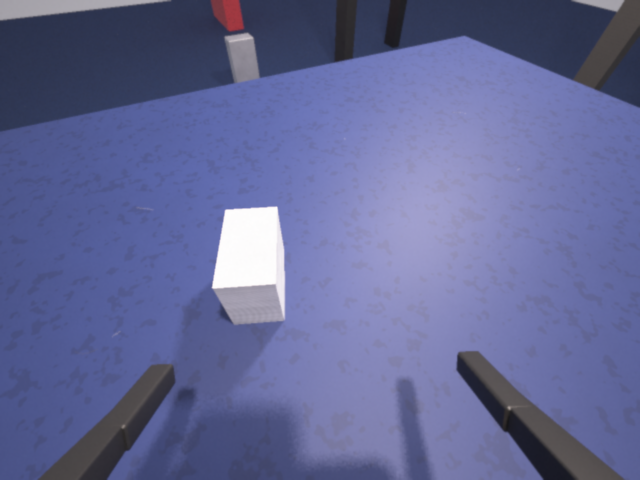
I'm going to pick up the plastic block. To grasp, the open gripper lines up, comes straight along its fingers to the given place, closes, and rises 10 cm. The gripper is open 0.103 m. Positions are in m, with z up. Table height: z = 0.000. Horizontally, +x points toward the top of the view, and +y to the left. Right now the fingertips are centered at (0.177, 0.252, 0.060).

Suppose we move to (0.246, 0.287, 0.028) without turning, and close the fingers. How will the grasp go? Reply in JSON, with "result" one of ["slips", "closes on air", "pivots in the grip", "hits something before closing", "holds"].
{"result": "holds"}
